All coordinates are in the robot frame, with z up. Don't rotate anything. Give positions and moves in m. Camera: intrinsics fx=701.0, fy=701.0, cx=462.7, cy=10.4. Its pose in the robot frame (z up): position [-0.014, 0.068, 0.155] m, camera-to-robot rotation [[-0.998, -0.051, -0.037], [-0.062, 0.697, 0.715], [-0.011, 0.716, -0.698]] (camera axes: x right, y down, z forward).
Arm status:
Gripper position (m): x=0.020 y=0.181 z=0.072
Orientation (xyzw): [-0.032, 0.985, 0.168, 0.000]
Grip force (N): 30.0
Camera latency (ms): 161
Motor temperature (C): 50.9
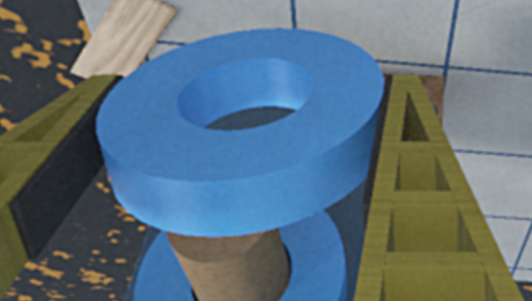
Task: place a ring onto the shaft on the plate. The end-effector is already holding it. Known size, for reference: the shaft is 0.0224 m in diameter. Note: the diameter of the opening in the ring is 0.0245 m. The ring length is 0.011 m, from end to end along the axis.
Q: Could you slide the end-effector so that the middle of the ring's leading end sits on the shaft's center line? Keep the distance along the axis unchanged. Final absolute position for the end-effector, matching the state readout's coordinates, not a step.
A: x=0.032 y=0.181 z=0.073
